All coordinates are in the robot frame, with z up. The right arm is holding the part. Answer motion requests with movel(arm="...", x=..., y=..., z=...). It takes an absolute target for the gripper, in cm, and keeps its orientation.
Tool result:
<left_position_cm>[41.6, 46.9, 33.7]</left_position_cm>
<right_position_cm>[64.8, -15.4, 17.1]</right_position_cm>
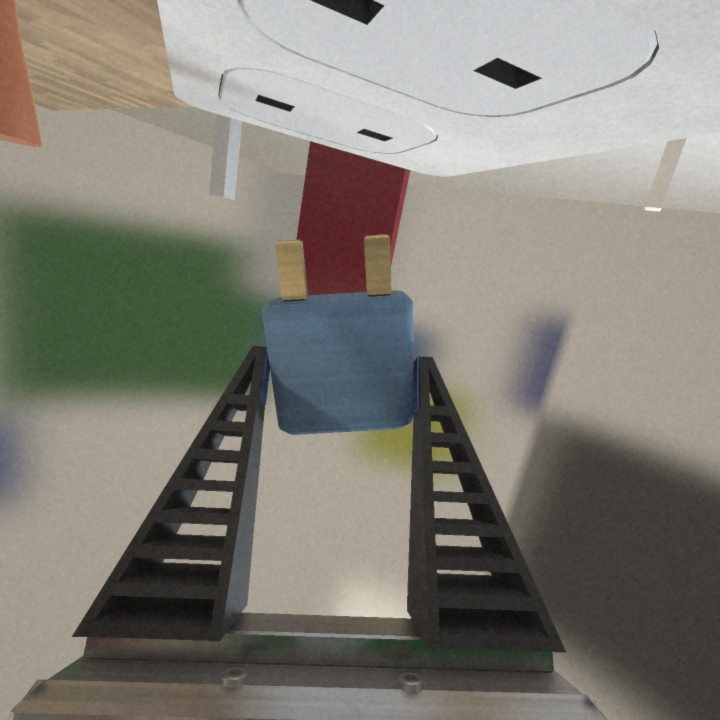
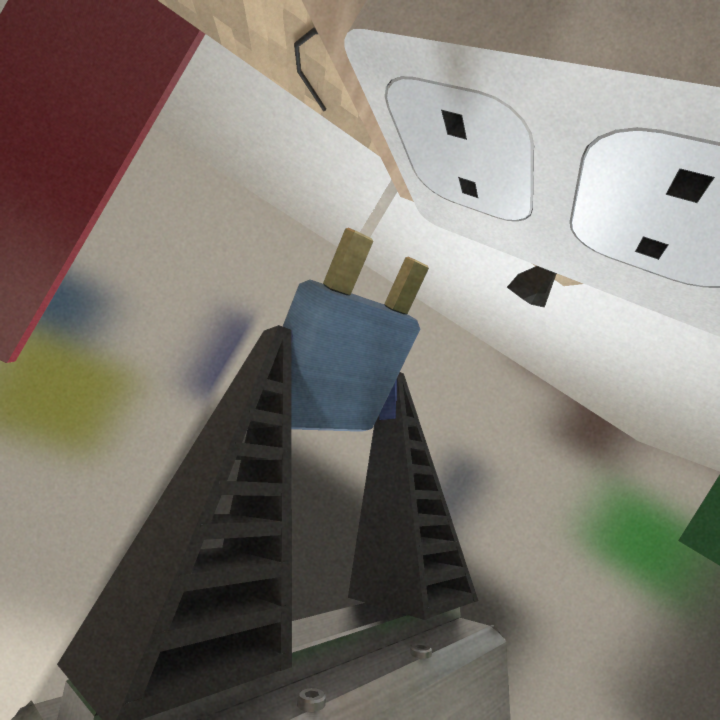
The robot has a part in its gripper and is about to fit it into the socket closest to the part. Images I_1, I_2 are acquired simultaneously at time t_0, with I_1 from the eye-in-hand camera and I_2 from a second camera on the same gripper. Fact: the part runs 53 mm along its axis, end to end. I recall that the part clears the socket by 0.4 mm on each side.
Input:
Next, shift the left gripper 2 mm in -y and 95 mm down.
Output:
movel(arm="left", x=41.6, y=46.7, z=24.2)

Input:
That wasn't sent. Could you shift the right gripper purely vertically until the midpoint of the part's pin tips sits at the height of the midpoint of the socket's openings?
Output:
movel(arm="right", x=64.8, y=-15.4, z=14.8)
